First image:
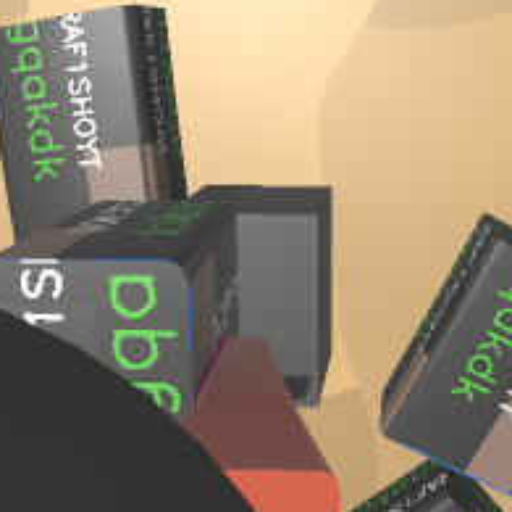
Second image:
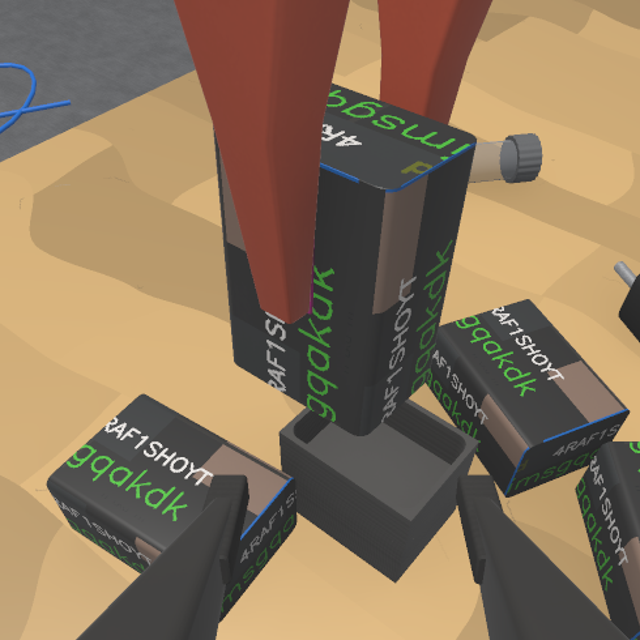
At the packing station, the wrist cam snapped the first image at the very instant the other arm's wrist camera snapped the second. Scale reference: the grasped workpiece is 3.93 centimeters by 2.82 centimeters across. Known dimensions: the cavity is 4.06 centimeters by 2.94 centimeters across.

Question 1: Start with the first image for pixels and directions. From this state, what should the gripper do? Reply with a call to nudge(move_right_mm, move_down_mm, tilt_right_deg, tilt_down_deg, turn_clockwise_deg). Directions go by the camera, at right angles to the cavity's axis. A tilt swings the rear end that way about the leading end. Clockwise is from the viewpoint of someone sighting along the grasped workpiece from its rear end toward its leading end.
nudge(9.6, 10.0, -6, 3, 0)

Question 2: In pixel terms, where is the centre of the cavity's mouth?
(243, 313)

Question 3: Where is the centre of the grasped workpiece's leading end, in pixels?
(163, 305)

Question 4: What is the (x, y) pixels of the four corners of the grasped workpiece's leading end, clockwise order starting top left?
(86, 201), (236, 200), (241, 406), (98, 402)

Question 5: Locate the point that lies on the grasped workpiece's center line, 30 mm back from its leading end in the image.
(127, 354)

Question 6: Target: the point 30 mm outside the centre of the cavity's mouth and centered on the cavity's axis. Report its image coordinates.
(212, 363)

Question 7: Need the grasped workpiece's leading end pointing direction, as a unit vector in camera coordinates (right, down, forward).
[0.00, -0.17, 0.99]

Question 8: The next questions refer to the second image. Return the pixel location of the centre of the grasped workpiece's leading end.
(331, 368)

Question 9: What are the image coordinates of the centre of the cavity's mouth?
(379, 436)

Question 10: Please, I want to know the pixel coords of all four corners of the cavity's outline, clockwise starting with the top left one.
(287, 431), (353, 370), (471, 442), (409, 513)

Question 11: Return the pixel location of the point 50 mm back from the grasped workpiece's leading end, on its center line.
(343, 151)

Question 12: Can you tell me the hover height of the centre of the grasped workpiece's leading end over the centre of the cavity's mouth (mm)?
27.6 mm

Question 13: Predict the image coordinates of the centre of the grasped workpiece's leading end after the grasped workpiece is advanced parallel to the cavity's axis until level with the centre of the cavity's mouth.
(328, 439)

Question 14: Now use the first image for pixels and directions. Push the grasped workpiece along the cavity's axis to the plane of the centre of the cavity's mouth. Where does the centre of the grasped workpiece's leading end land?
(198, 267)
